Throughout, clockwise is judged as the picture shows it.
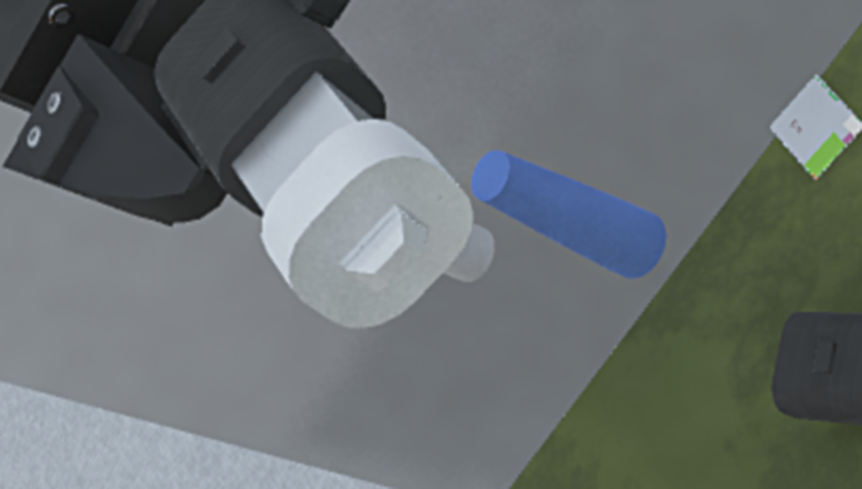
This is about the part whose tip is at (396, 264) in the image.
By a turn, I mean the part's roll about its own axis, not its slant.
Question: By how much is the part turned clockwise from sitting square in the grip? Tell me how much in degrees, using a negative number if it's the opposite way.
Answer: 12

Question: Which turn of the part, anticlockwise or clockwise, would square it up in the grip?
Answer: Anticlockwise
